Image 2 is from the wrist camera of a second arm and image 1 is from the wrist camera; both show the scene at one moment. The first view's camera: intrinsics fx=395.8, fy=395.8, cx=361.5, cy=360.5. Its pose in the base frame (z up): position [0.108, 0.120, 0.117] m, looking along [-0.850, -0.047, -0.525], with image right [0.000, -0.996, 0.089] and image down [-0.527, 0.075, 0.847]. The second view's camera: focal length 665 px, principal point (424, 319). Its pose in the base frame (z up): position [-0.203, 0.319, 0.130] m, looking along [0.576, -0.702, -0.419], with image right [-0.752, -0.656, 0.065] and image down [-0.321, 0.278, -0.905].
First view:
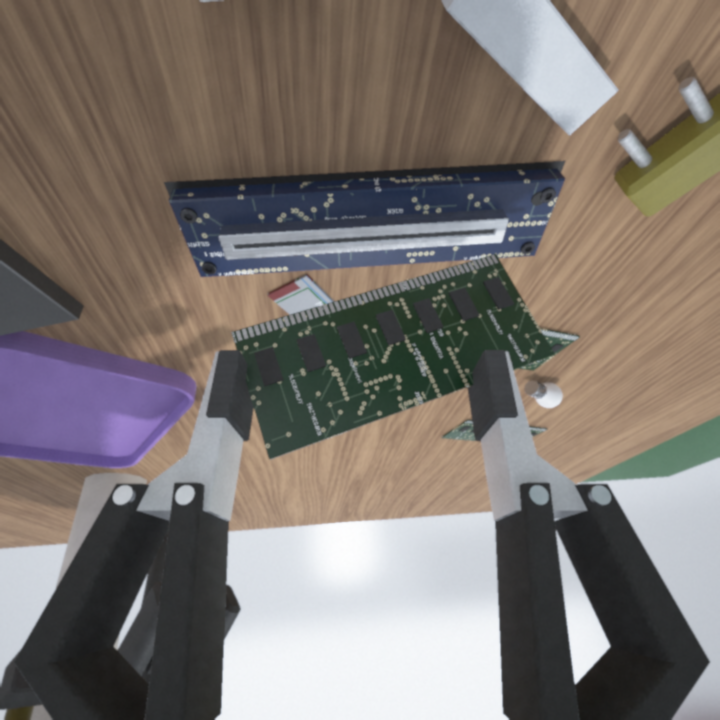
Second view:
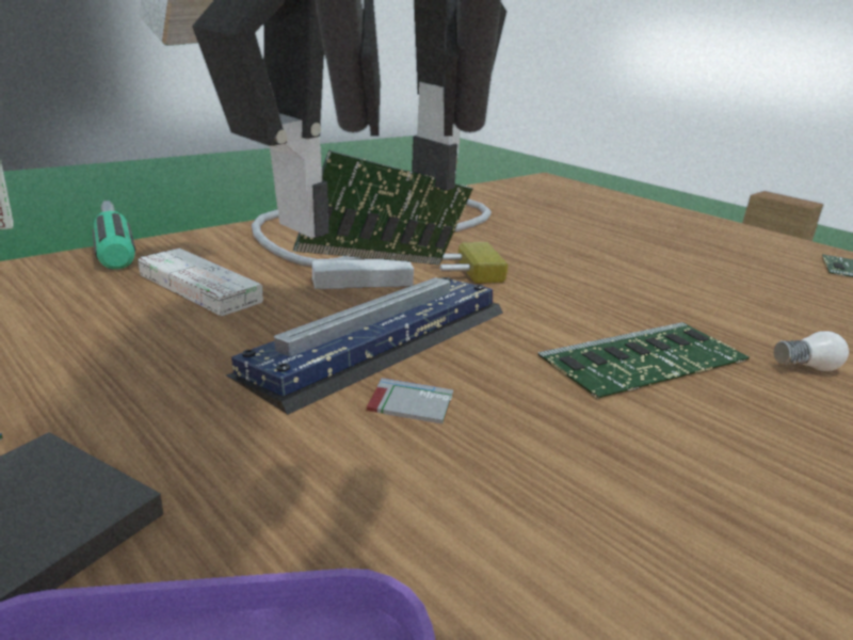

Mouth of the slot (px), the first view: (366, 239)
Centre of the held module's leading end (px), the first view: (372, 290)
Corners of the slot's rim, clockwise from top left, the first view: (239, 245), (489, 230), (488, 234), (240, 249)
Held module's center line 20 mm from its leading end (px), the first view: (394, 339)
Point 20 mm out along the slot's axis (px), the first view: (371, 273)
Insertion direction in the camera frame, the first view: [-0.09, -0.78, 0.62]
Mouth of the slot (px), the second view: (371, 305)
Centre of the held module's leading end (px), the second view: (375, 258)
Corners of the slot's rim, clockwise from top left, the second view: (291, 333), (433, 281), (436, 282), (294, 334)
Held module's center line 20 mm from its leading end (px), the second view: (391, 219)
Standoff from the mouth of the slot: 24.1 mm
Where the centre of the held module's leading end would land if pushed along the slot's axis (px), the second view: (377, 307)
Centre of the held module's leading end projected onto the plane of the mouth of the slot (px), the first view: (366, 249)
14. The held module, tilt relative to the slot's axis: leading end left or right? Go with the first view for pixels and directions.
Left
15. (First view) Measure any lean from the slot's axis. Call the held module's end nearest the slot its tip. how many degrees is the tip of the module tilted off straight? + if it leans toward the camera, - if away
+20°
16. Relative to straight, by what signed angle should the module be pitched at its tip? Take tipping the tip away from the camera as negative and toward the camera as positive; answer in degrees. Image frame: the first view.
-20°
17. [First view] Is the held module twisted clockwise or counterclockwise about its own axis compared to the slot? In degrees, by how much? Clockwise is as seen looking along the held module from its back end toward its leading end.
Clockwise, 1°
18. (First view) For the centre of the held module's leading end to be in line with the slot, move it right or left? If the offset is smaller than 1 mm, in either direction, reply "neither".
neither
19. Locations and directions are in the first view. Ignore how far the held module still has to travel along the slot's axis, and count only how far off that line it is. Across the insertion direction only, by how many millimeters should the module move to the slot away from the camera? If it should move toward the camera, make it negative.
-4.3 mm
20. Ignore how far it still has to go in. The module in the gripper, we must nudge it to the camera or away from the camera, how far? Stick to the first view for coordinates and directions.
To the camera, 4.3 mm.
